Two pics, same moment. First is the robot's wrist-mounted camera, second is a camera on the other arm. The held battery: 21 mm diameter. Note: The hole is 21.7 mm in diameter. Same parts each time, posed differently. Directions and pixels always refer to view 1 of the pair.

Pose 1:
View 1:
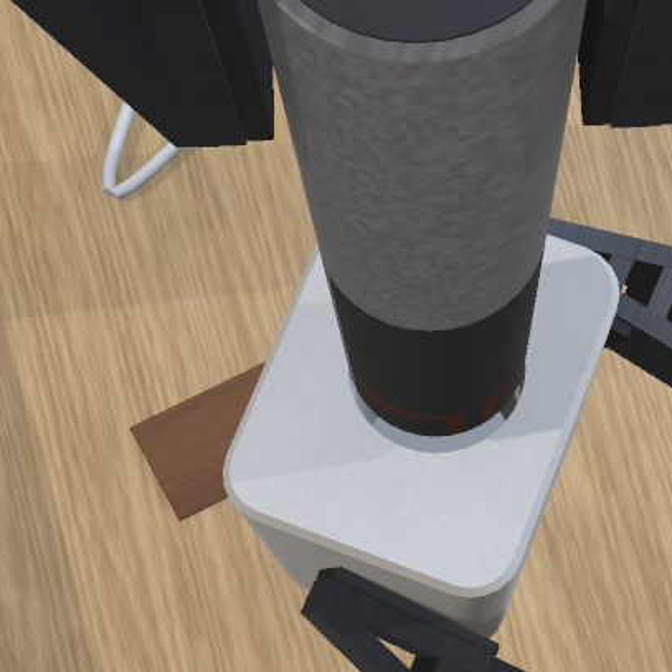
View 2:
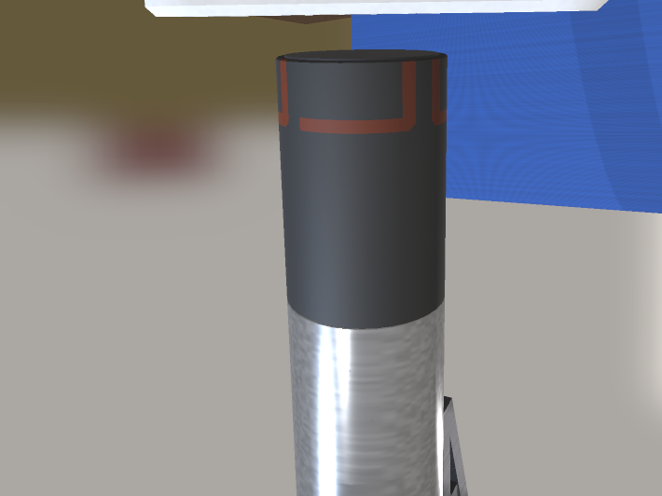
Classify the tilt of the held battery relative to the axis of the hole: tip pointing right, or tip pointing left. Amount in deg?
0°
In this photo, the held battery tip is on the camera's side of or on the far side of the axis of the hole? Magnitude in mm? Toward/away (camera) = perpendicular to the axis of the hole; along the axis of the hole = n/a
far side, 0.1 mm
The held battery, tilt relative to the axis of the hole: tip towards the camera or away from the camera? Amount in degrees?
0°
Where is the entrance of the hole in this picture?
(436, 367)
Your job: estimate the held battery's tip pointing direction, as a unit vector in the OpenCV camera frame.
[0.03, 0.16, 0.99]

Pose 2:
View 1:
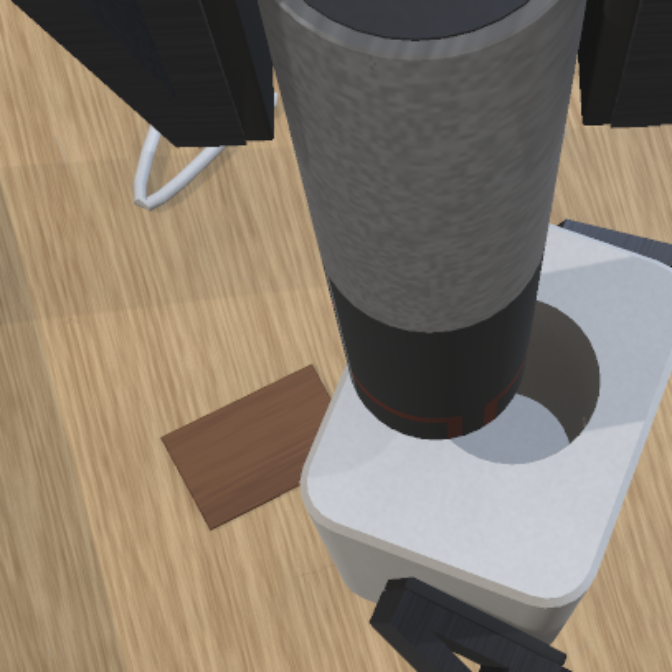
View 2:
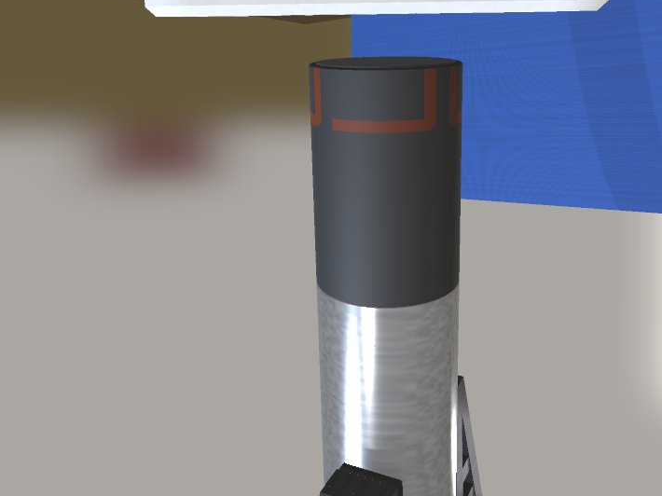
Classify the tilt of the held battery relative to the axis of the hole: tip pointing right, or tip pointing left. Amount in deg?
0°
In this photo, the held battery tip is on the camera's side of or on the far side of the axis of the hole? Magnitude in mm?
far side, 0.2 mm
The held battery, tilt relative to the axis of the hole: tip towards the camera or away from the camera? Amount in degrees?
0°
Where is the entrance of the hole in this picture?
(512, 379)
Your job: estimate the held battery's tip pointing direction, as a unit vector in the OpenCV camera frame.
[0.03, 0.17, 0.98]

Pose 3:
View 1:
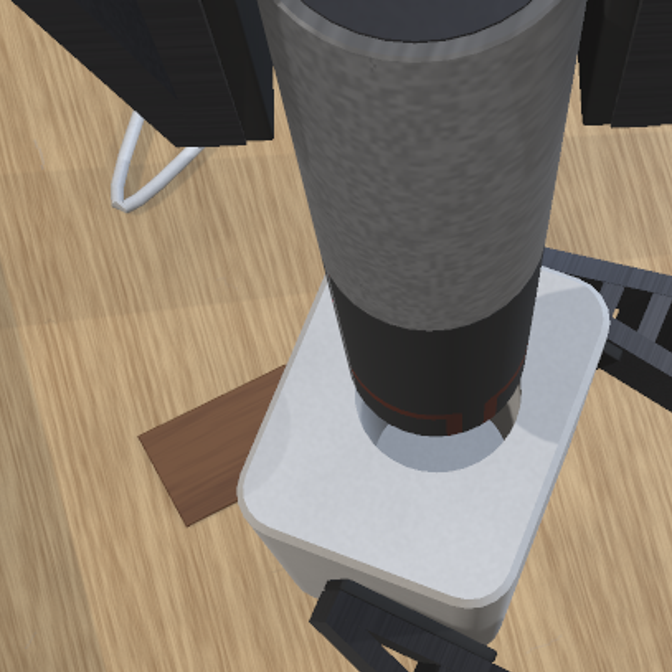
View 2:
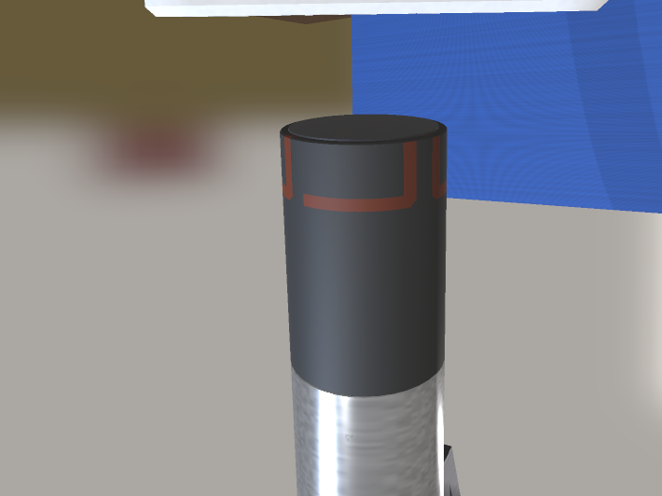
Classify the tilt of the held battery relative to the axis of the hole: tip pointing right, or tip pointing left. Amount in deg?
0°
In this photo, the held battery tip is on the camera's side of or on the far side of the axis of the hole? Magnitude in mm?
0.0 mm
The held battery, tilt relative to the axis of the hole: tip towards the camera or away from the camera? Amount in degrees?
0°
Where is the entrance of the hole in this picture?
(437, 391)
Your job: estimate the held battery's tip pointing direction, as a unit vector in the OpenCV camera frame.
[0.03, 0.16, 0.99]

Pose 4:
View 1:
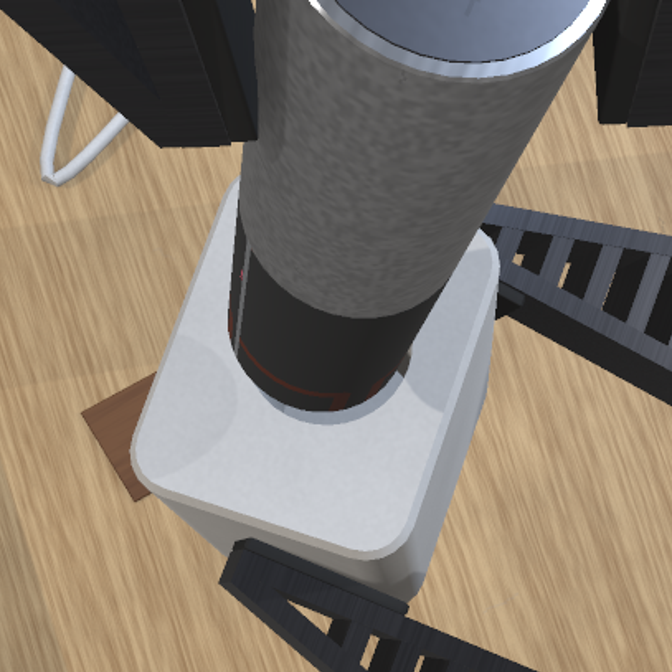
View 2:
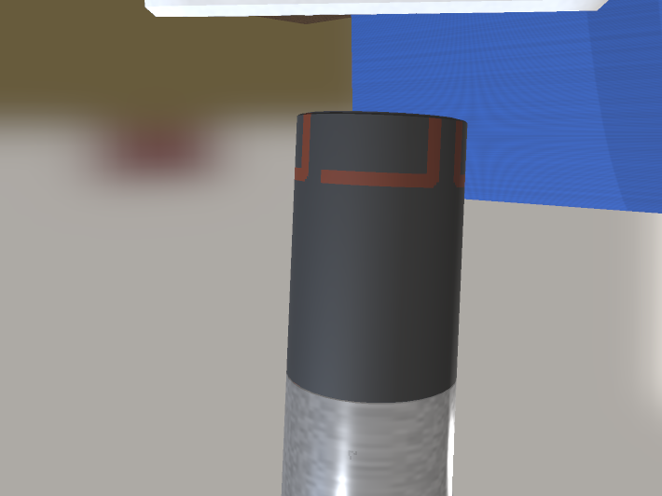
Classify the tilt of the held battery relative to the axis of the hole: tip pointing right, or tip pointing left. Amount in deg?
left, 12°
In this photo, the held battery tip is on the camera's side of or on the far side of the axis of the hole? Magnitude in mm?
camera's side, 2.5 mm
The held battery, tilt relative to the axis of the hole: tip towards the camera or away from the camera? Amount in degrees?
away, 5°
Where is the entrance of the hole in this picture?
(328, 343)
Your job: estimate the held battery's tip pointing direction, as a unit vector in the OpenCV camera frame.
[-0.20, 0.11, 0.97]

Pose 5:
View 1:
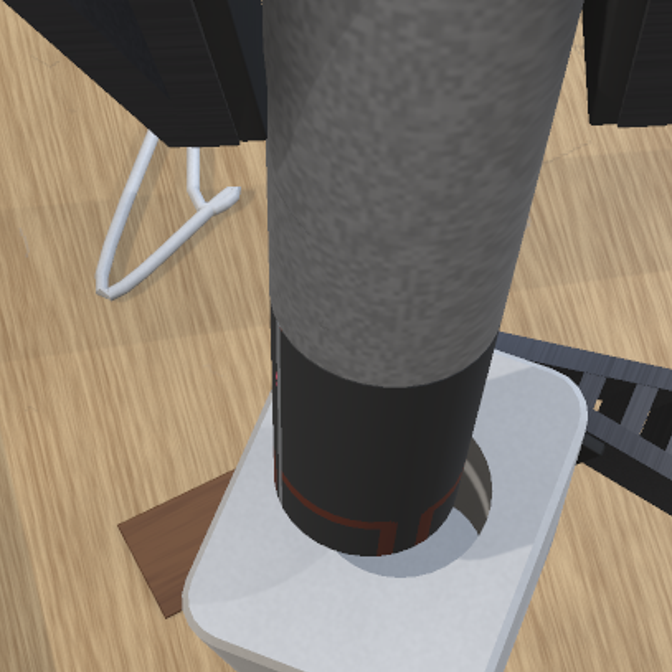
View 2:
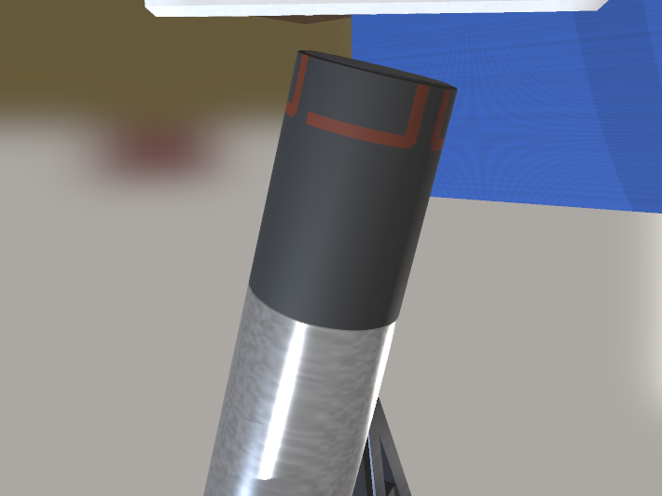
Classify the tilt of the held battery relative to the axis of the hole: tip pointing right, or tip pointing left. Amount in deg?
left, 10°
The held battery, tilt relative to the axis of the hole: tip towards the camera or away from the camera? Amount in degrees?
towards, 11°
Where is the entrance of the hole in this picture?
(401, 490)
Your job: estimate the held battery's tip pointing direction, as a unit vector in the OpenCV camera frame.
[-0.11, 0.43, 0.90]

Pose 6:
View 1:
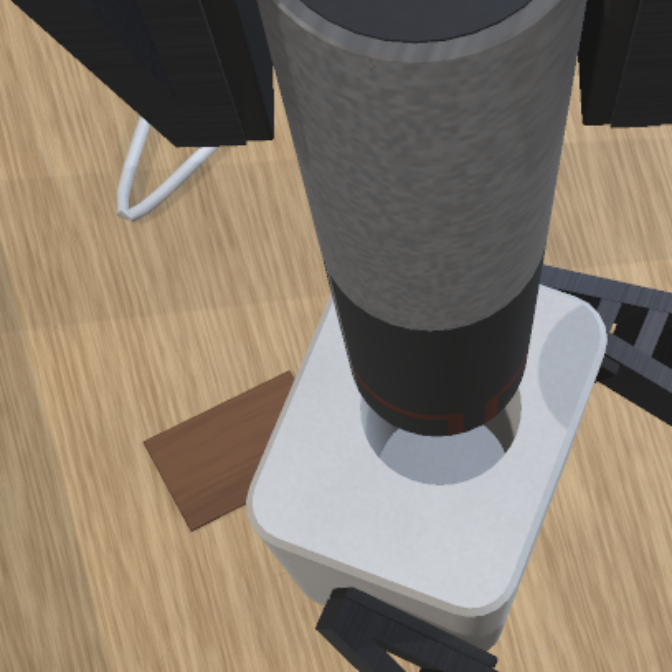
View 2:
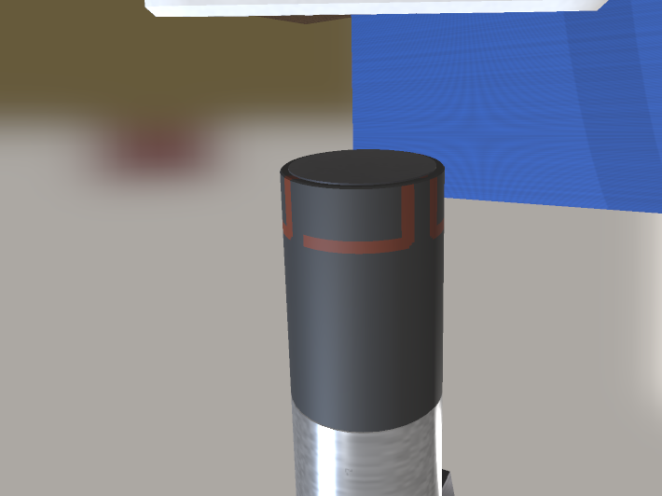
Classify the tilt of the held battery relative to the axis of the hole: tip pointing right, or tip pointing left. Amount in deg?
0°
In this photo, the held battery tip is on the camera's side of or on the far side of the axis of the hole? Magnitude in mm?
far side, 0.3 mm
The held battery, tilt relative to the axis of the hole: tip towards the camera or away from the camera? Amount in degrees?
0°
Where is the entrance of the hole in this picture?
(440, 406)
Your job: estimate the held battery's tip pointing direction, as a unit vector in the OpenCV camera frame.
[0.03, 0.16, 0.99]
